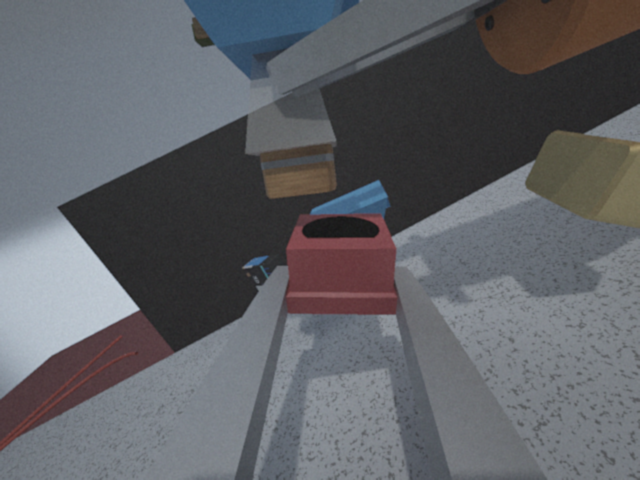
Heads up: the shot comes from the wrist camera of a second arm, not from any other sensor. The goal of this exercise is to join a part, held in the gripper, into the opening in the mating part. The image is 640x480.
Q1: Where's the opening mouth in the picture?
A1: [340, 228]
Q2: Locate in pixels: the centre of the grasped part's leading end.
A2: [302, 193]
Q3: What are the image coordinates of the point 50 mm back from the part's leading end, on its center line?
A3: [282, 57]
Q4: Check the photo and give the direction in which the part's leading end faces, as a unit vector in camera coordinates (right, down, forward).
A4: [0.13, 0.96, 0.25]
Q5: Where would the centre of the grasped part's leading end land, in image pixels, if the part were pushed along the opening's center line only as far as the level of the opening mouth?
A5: [304, 225]
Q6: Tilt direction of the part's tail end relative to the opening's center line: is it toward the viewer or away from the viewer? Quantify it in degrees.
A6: away, 9 deg
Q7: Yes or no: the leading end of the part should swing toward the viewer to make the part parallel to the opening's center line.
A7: no
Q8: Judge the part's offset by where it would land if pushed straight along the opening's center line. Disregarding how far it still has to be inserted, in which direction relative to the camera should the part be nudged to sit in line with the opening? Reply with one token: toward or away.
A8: toward
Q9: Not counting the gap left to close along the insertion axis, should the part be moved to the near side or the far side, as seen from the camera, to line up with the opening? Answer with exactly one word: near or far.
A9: near
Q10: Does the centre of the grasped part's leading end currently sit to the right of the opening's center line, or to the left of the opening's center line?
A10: left
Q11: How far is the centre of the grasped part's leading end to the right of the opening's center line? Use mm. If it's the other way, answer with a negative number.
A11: -15.4
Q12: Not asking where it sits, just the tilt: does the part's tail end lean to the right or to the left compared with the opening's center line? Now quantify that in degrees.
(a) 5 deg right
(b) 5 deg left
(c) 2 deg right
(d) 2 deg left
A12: b
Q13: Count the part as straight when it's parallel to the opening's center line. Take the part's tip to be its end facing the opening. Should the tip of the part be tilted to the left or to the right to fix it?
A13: The tip should be tilted to the left.
